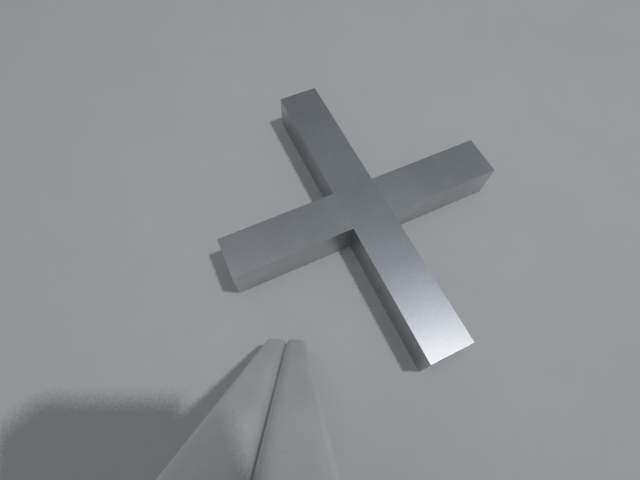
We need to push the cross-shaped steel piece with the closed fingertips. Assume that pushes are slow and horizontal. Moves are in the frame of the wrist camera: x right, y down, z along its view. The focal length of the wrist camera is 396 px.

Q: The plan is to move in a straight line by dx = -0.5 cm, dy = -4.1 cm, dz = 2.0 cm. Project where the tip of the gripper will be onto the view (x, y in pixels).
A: (276, 229)

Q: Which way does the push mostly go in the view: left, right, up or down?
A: up

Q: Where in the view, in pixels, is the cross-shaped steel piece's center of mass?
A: (360, 213)

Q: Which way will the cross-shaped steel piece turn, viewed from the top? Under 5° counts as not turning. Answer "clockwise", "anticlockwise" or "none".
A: clockwise

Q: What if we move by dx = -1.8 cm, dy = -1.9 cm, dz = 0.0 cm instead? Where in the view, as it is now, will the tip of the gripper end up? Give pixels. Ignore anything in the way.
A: (233, 292)

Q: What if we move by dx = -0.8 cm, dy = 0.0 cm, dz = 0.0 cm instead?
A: (261, 347)

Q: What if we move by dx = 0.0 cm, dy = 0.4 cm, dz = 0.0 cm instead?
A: (286, 360)

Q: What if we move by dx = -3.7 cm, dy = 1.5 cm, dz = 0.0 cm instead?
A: (175, 392)
